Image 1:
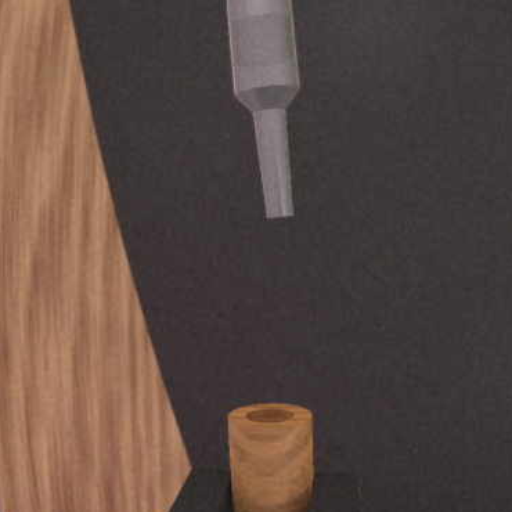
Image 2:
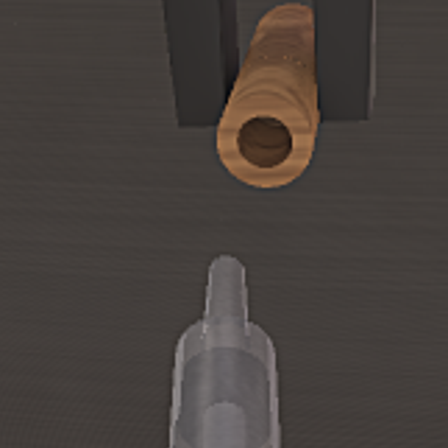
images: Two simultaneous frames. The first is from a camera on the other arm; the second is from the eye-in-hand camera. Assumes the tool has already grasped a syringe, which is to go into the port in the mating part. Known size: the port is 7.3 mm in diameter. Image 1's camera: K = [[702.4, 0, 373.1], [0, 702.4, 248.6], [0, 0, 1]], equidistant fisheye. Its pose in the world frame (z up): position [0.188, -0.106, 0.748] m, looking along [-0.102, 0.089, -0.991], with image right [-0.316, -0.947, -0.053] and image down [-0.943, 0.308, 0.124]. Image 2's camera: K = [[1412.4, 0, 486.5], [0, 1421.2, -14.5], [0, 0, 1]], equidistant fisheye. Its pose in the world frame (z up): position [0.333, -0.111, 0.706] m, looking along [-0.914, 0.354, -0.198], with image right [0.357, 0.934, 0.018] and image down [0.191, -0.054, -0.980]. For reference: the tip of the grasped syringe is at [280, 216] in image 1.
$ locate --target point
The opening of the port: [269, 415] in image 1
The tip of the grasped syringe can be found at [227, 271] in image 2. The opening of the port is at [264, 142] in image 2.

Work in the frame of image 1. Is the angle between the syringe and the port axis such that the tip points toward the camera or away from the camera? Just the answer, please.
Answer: toward
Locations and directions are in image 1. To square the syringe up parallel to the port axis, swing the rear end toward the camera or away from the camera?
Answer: toward
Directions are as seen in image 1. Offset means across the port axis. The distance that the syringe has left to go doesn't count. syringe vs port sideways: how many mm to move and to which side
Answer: 2.2 mm, left
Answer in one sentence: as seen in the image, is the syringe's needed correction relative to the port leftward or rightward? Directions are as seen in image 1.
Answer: Its needed correction is leftward.
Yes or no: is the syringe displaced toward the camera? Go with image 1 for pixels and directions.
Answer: No
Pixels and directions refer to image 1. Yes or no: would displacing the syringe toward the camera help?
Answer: Yes
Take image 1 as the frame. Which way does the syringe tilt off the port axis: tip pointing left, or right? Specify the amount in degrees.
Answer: right, 6°
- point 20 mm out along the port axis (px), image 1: [266, 284]
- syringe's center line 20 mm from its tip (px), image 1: [266, 87]
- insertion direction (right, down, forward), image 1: [0.00, 1.00, 0.07]
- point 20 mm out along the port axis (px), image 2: [247, 203]
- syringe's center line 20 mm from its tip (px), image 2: [225, 363]
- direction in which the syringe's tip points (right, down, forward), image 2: [-0.16, -0.27, 0.95]
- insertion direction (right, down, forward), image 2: [-0.05, -0.25, 0.97]
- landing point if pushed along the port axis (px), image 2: [255, 171]
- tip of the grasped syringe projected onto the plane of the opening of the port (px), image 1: [283, 407]
